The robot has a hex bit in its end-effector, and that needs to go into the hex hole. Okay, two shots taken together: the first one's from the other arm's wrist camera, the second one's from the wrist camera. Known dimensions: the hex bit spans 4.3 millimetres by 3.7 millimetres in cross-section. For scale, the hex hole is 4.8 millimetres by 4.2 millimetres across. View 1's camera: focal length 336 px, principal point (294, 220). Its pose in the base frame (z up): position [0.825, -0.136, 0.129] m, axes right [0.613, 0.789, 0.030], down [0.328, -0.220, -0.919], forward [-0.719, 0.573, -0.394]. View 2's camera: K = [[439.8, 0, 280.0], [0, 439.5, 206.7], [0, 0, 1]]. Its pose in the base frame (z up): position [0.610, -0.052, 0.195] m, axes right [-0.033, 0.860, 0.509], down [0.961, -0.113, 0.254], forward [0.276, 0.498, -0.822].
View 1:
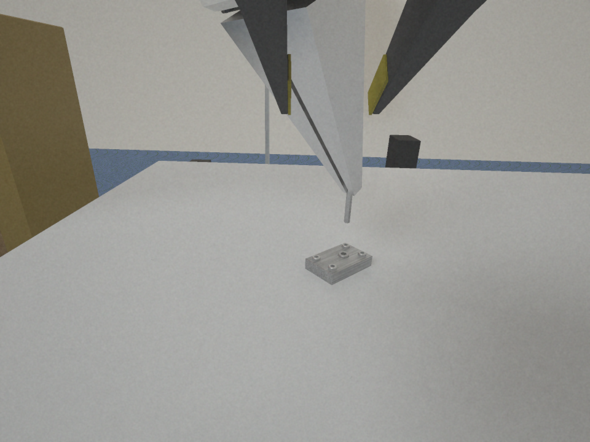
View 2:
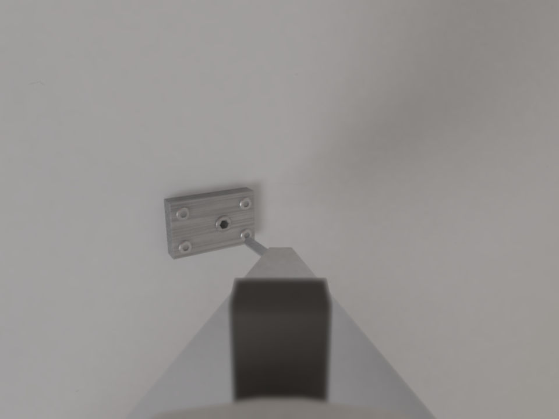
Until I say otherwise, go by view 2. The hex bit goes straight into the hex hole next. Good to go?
Yes. It's lined up and straight, so push it straight in.
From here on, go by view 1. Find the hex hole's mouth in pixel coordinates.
(343, 253)
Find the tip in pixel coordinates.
(346, 222)
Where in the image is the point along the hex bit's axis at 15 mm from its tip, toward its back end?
(348, 202)
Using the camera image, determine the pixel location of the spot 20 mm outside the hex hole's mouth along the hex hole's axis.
(346, 228)
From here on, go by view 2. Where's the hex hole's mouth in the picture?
(224, 224)
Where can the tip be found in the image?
(247, 241)
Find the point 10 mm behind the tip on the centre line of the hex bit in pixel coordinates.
(258, 248)
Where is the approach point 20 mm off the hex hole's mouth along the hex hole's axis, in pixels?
(242, 237)
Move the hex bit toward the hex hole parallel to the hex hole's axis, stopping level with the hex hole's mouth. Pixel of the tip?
(224, 224)
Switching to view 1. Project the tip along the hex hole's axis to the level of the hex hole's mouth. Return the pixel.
(343, 253)
